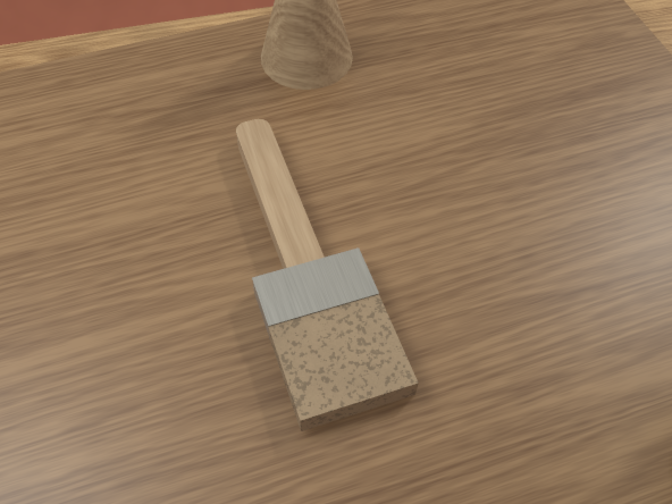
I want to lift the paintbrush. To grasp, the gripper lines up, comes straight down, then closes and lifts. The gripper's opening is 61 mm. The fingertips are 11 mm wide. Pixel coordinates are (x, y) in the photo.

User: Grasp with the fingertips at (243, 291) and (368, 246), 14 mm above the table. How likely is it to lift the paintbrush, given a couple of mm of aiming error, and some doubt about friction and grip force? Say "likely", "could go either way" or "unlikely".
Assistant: could go either way
